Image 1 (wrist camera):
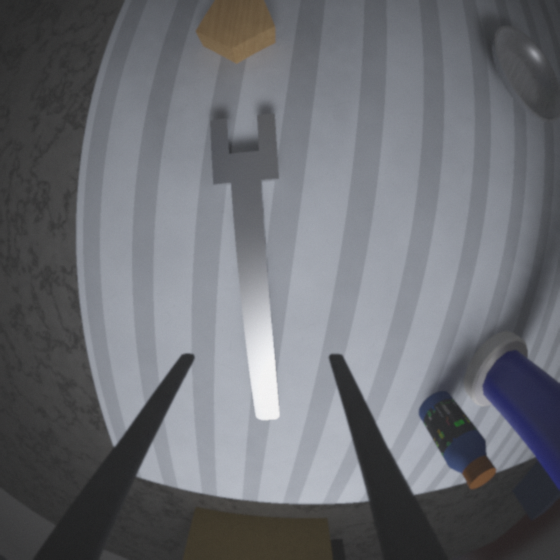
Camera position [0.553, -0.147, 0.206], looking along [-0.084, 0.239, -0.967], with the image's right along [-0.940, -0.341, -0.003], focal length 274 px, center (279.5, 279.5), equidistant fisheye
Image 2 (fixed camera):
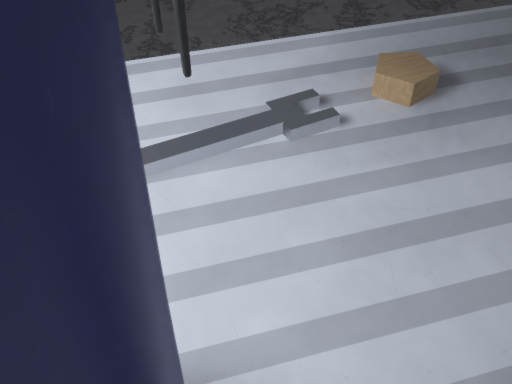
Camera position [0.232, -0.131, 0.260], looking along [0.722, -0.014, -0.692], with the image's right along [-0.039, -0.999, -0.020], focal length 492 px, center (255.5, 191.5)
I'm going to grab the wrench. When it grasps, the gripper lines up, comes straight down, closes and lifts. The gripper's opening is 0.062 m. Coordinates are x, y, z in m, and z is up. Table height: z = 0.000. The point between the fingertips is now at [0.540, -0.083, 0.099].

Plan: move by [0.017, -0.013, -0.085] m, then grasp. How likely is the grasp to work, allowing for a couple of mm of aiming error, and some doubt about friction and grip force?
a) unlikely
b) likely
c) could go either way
c

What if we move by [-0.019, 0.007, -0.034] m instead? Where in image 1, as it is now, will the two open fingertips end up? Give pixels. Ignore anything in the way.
[239, 348] and [344, 346]

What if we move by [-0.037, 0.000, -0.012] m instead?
[269, 367] and [385, 362]

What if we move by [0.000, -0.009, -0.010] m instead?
[204, 331] and [332, 330]

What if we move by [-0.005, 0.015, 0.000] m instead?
[199, 383] and [325, 384]
